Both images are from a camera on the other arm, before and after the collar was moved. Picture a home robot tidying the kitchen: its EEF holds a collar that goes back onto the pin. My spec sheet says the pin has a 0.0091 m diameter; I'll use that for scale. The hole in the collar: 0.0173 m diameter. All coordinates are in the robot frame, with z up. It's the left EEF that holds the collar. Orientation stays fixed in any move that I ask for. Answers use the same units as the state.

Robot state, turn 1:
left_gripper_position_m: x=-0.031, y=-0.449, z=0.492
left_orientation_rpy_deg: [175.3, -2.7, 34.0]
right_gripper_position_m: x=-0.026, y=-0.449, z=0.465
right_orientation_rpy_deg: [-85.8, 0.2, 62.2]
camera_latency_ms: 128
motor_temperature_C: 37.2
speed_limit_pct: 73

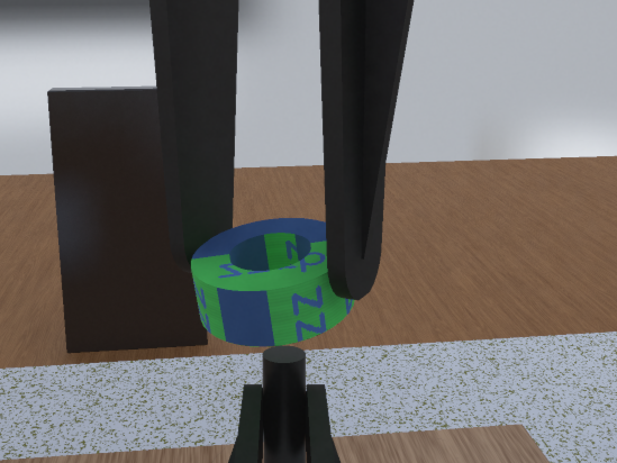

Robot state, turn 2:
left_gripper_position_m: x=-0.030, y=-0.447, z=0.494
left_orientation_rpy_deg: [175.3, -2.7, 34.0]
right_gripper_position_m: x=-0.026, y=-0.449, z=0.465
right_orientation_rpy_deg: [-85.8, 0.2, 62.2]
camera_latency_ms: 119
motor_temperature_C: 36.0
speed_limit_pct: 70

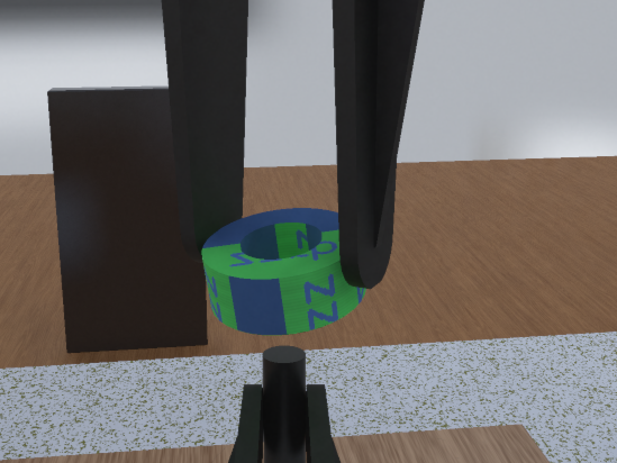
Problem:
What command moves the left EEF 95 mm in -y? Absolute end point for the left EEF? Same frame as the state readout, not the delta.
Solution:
x=-0.030, y=-0.542, z=0.494
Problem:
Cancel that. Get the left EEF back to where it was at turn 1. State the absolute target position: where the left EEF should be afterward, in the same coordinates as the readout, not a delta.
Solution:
x=-0.031, y=-0.449, z=0.492
